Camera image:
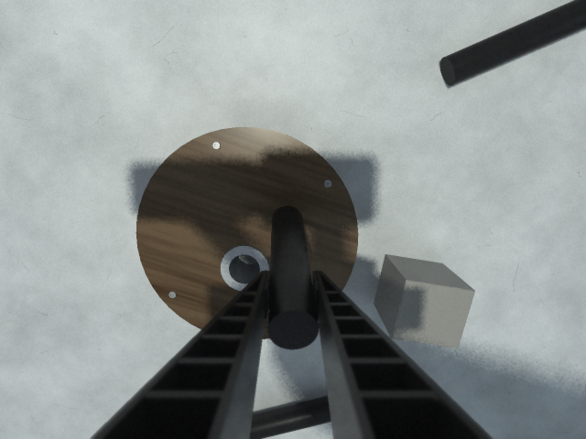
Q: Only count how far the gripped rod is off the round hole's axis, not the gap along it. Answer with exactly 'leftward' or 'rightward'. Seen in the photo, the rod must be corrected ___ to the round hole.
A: leftward
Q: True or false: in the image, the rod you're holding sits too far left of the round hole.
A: False
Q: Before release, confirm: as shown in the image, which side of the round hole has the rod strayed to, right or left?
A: Right
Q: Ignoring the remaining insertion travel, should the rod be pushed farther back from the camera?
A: Yes.
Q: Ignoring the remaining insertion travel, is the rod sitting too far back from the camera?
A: No.
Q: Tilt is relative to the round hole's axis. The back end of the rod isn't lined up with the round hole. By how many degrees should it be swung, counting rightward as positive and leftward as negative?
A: -4°
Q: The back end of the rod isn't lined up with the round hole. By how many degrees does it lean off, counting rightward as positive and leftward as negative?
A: +4°
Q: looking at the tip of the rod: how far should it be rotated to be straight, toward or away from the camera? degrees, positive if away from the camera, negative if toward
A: +12°
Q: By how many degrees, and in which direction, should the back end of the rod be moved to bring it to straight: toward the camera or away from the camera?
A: 12°, toward the camera
